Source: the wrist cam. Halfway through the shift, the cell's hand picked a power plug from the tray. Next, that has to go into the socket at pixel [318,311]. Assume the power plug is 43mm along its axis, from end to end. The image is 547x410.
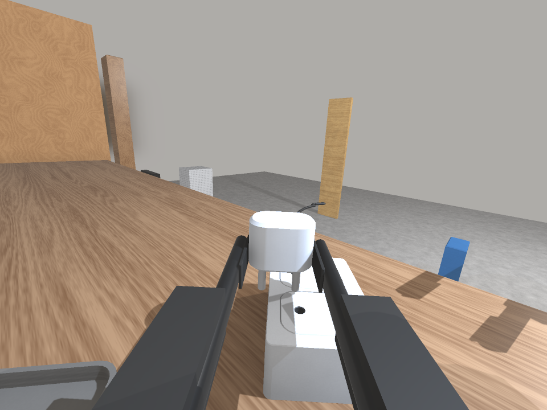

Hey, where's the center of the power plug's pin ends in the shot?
(278, 289)
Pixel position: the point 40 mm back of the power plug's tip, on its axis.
(282, 223)
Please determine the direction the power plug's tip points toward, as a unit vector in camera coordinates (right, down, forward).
[-0.05, 0.96, 0.28]
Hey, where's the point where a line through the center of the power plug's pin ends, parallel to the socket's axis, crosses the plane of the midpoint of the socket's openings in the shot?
(278, 292)
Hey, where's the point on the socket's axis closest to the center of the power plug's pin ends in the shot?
(318, 308)
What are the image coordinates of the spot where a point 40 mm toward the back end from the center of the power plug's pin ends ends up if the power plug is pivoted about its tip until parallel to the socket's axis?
(282, 223)
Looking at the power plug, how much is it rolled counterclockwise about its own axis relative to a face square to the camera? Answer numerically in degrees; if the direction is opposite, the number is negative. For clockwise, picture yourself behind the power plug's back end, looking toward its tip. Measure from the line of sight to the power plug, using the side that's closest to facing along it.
2
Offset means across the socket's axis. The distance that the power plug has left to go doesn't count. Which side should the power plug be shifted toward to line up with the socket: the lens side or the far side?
the lens side
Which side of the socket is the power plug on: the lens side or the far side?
the far side
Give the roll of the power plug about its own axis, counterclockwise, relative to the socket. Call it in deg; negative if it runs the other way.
0
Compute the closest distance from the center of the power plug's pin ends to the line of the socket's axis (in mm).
25 mm
